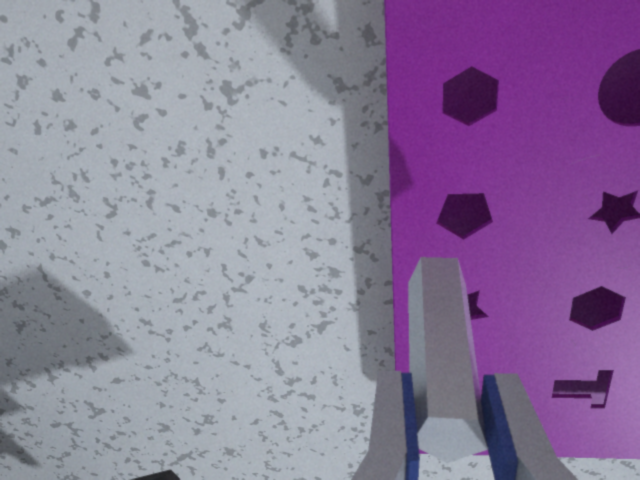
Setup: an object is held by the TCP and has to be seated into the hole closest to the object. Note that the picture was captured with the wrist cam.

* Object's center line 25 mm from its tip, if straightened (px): [444, 340]
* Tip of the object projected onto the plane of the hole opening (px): [433, 239]

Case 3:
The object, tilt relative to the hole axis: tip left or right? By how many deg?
1° right
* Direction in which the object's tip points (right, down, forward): [0.11, -0.59, 0.80]
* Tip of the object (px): [437, 276]
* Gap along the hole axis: 18.7 mm
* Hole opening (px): [464, 214]
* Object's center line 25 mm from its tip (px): [442, 345]

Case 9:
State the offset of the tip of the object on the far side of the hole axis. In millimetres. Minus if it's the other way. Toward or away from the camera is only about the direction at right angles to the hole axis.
6.6

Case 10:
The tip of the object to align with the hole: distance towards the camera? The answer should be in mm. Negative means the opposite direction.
6.6
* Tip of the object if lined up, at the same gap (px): [472, 251]

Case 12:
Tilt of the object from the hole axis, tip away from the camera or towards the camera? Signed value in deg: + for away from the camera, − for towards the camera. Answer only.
-3

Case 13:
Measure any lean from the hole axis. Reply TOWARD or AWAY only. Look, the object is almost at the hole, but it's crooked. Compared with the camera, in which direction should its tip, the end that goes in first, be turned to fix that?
AWAY
